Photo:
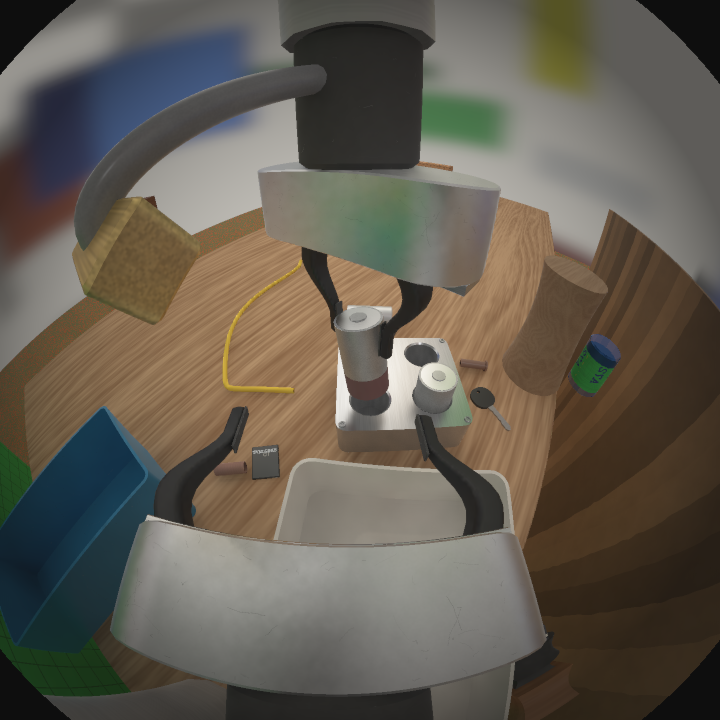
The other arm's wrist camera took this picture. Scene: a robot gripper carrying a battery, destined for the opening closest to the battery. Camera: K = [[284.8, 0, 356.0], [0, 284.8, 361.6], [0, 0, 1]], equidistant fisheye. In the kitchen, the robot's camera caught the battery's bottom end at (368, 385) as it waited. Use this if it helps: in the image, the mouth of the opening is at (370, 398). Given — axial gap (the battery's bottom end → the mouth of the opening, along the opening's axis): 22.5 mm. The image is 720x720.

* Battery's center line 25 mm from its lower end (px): (364, 360)
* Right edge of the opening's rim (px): (389, 399)
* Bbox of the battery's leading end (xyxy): [347, 371, 389, 400]
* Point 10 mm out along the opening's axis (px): (370, 391)
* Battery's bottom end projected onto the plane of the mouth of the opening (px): (367, 402)
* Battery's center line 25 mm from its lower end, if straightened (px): (368, 362)
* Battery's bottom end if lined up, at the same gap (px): (371, 381)
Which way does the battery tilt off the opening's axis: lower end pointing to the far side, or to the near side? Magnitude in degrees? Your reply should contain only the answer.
5.6° to the near side
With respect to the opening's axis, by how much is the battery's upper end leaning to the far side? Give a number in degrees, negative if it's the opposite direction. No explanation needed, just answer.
+5.6
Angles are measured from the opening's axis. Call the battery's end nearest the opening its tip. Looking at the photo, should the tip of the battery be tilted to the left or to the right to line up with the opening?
To the left.
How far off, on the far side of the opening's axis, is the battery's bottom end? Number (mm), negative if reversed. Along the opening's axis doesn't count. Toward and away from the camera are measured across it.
-5
